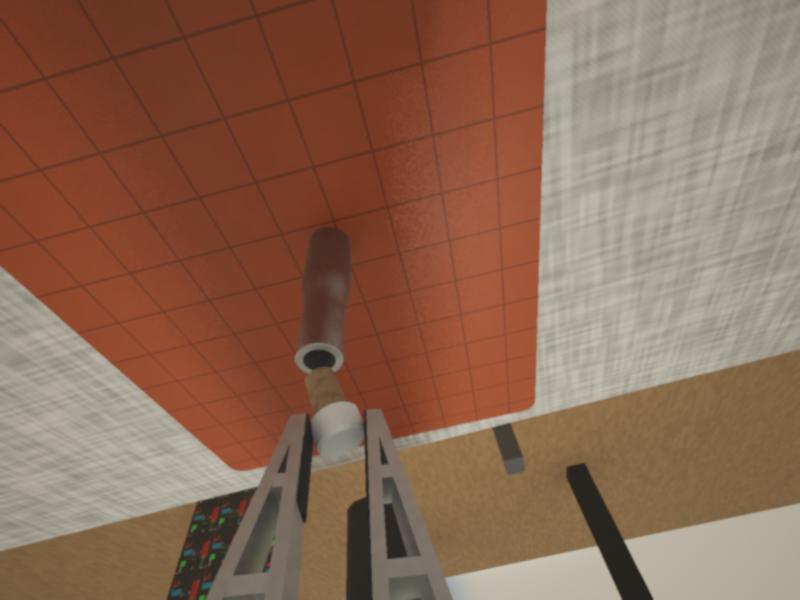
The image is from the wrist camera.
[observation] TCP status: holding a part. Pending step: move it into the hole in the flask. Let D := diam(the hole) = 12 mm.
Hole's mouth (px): (319, 360)
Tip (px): (319, 377)
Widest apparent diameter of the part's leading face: 30 px
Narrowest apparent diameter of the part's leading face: 19 px
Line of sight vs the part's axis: 51 degrees
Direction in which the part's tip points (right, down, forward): [-0.42, -0.58, 0.70]
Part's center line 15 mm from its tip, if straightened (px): (316, 414)
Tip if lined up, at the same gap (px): (317, 378)
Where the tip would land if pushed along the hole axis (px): (321, 359)
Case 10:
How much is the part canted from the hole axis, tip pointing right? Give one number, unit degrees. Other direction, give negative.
-19
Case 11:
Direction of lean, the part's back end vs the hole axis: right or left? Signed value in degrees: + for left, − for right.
-19
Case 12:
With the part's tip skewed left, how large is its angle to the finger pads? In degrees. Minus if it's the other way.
19
